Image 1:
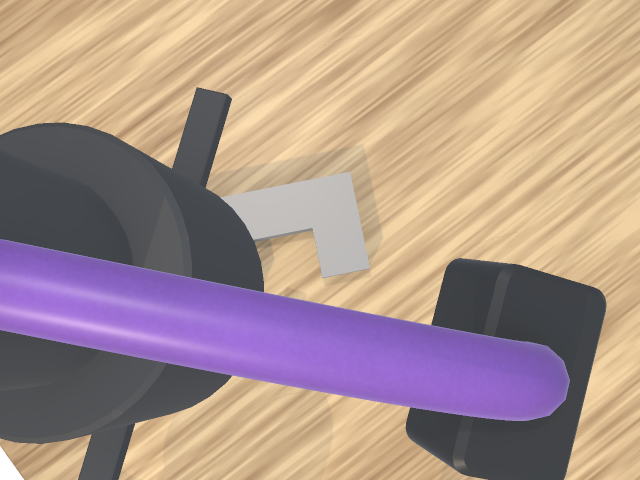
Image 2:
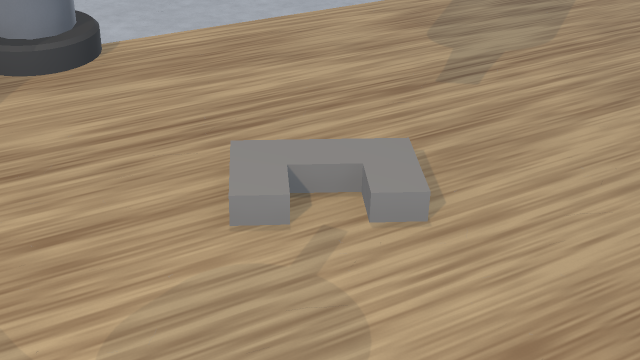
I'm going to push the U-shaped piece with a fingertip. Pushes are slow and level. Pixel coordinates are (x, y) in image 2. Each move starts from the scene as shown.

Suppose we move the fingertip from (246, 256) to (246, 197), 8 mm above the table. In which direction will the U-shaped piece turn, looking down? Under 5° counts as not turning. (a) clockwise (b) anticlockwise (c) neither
a

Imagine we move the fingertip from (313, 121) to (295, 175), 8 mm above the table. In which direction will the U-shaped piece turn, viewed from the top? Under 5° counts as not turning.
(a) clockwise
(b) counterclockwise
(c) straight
b

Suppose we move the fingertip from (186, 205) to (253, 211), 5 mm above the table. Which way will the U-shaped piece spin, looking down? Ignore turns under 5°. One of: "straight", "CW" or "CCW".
CCW

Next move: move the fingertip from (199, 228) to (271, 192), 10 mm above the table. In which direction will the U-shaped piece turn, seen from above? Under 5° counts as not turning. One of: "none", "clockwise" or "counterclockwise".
clockwise

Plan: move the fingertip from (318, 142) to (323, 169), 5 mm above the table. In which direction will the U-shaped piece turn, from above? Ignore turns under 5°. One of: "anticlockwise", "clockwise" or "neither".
neither

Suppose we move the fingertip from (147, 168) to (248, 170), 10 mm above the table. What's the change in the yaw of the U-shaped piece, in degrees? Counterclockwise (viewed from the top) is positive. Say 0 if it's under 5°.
0

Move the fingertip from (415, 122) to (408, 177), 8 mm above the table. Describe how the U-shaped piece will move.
It slides, and turns clockwise by about 30° (seen from above).

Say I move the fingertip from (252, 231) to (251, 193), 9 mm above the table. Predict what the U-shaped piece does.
It slides, and turns clockwise by about 25° (seen from above).
